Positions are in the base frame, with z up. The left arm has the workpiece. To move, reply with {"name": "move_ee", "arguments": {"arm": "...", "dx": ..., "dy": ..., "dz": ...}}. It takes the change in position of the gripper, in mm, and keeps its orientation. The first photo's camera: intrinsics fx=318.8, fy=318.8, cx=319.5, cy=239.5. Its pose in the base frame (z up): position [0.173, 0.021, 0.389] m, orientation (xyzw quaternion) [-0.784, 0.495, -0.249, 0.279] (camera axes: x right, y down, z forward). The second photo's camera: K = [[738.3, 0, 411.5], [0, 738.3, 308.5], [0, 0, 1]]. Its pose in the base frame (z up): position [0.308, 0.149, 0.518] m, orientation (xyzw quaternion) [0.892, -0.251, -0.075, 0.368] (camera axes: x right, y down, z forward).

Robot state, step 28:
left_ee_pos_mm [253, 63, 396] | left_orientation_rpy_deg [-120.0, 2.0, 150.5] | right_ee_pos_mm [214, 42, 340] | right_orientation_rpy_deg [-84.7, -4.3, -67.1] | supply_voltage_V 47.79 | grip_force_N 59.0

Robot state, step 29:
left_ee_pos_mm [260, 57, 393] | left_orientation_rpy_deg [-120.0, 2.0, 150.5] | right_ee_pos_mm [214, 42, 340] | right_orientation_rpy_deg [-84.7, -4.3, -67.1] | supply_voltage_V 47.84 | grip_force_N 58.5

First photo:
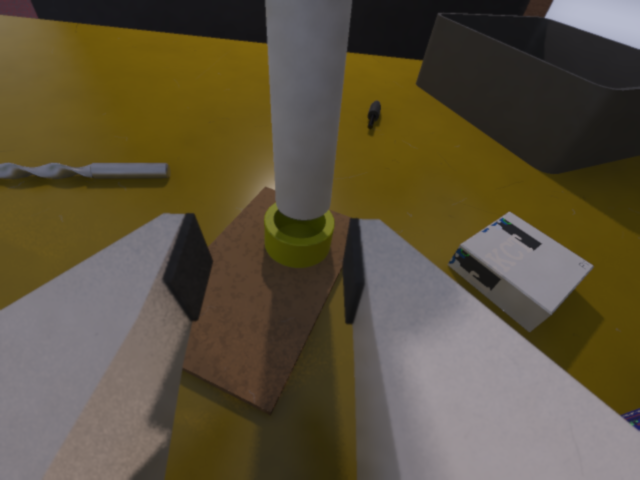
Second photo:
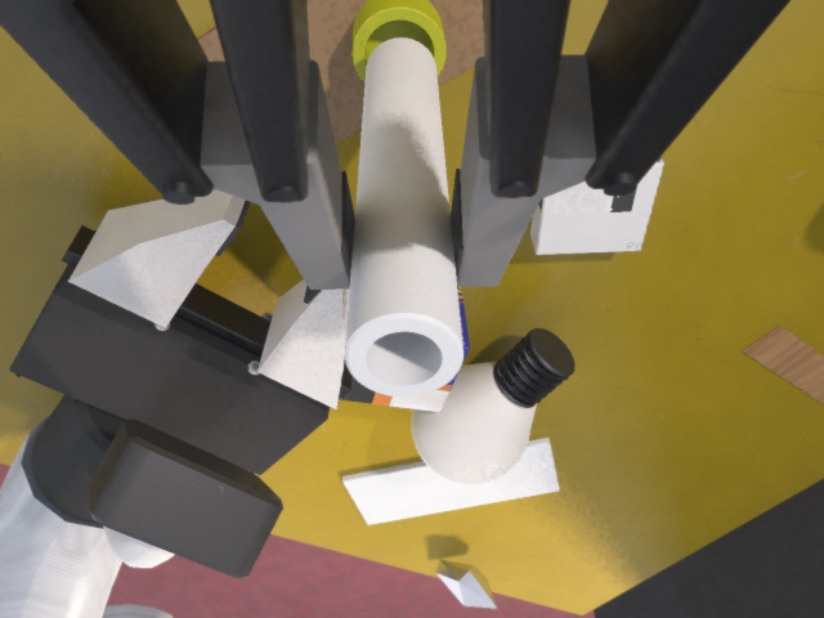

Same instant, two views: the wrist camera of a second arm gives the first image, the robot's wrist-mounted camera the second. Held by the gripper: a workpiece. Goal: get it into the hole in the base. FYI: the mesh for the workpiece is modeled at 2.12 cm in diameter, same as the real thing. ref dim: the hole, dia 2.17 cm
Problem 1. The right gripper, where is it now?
[214, 42, 340]
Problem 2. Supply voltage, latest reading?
47.84 V
